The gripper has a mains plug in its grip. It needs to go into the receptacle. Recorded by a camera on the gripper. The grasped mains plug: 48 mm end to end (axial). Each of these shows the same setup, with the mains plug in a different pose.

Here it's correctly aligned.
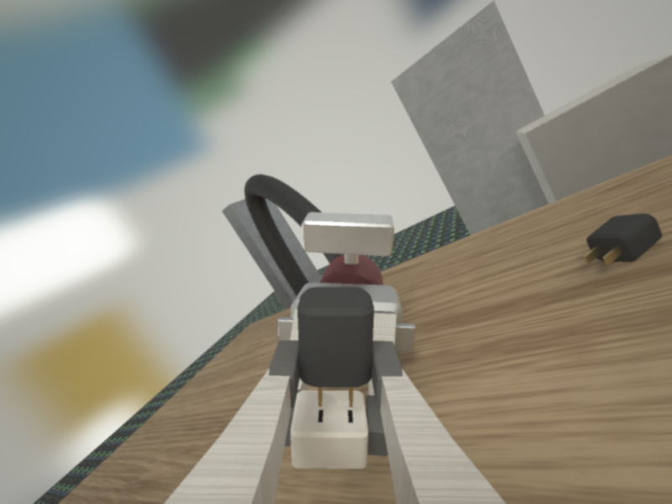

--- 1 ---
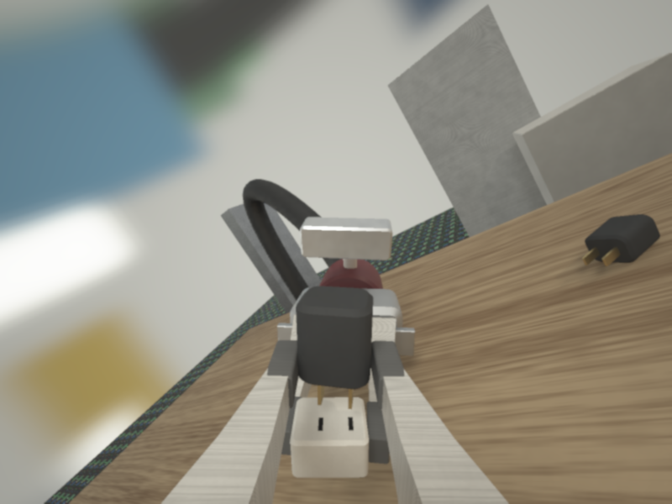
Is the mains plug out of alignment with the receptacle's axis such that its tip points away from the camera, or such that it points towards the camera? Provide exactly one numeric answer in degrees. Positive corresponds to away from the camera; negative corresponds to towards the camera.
1

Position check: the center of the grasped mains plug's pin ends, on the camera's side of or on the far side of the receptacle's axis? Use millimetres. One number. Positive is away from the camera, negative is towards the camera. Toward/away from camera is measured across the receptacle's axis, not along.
1.8
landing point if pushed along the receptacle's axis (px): (336, 420)
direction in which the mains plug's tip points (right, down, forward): [0.00, 0.97, 0.26]

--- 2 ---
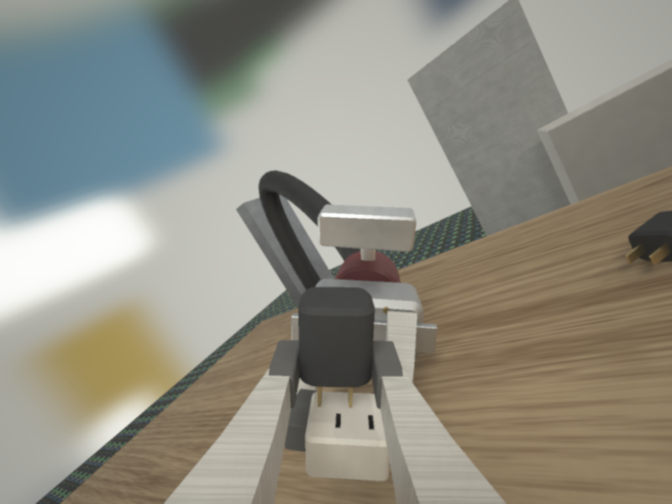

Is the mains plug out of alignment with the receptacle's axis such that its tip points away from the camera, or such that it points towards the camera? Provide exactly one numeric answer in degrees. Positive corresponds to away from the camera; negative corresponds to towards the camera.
0

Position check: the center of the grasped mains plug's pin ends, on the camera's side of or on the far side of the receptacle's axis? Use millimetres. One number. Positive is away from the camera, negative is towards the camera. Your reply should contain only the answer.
9.1
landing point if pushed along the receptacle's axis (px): (334, 402)
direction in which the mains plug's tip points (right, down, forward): [-0.01, 0.97, 0.26]
